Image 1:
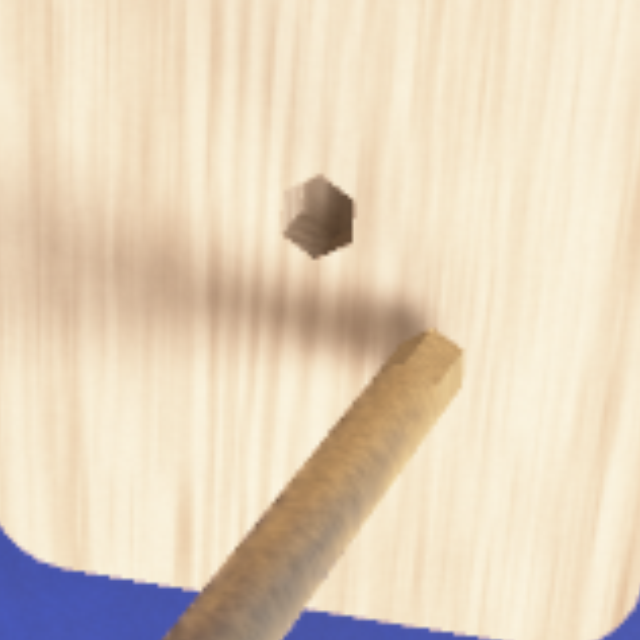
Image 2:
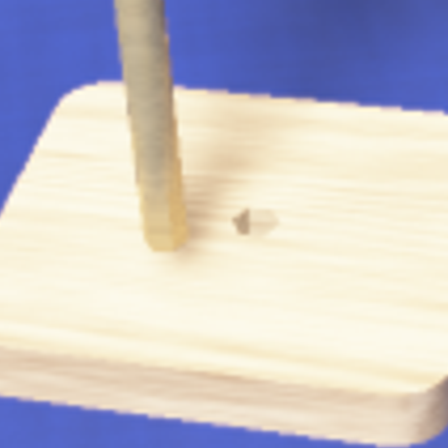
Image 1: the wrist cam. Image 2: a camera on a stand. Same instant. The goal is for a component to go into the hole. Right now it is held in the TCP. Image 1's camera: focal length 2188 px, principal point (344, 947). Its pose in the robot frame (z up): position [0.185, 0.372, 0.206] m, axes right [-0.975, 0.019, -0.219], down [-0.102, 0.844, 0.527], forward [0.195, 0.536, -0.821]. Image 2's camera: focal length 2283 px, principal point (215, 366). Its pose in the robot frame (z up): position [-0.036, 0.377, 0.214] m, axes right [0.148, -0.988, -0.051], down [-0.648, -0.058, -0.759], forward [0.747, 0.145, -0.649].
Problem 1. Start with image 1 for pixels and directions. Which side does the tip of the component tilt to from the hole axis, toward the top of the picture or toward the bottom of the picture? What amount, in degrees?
Up, 2.6°

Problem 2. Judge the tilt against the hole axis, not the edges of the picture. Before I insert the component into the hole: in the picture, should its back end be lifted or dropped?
Lifted

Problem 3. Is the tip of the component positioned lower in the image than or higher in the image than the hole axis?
Lower

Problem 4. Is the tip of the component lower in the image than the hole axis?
Yes

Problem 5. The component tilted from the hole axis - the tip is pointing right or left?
Right

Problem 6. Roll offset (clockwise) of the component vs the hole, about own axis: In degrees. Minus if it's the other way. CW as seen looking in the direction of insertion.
-3.7
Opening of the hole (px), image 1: (317, 217)
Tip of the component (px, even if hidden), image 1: (433, 362)
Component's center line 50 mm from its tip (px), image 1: (253, 600)
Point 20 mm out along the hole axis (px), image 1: (262, 278)
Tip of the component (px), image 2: (166, 241)
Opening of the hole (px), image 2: (255, 222)
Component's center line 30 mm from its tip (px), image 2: (145, 55)
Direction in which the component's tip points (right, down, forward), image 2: [0.08, 0.81, 0.58]
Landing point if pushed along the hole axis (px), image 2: (168, 266)
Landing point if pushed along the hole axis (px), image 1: (442, 347)

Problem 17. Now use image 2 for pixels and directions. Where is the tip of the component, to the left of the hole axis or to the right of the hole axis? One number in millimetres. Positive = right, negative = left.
-13

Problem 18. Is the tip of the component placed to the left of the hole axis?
Yes
